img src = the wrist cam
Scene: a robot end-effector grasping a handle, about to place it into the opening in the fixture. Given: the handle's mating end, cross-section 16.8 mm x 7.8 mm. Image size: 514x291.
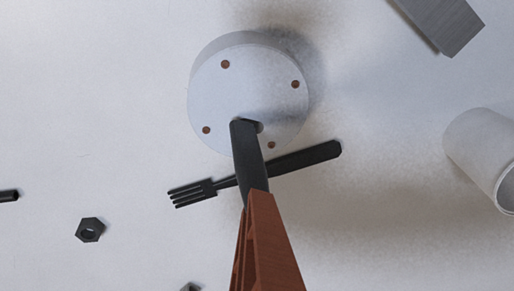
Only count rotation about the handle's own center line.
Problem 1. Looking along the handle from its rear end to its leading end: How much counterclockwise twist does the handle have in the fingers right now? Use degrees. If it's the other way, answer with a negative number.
0

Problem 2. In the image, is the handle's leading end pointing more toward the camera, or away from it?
Away

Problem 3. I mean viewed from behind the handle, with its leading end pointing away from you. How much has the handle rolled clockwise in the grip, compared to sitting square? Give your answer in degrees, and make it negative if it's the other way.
0
